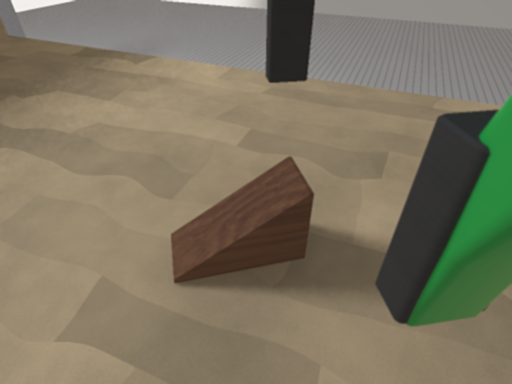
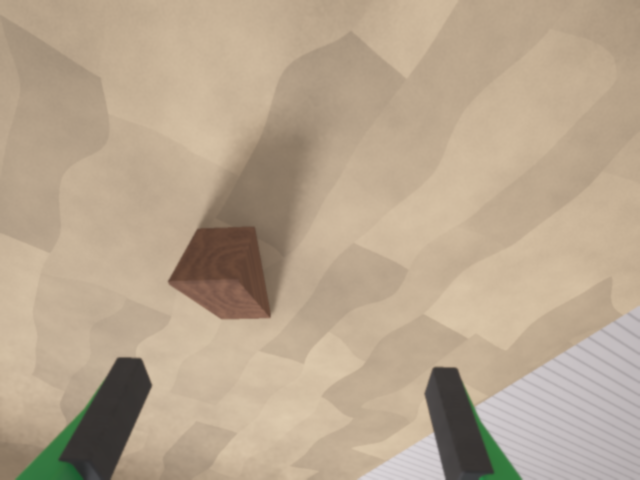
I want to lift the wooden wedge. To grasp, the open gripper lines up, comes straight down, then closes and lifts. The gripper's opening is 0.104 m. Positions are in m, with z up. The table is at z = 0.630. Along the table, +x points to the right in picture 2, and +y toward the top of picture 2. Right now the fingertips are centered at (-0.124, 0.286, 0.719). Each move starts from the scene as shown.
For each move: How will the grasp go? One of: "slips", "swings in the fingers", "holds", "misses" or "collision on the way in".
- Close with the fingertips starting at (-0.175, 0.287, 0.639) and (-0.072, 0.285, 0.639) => collision on the way in
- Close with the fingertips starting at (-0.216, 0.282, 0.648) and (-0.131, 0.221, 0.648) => slips
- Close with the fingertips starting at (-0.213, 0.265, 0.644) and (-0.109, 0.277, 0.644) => holds
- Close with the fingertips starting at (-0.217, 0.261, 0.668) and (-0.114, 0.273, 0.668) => misses
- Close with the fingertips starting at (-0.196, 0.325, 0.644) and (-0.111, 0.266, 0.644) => slips
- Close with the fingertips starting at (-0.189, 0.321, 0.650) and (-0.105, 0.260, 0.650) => slips
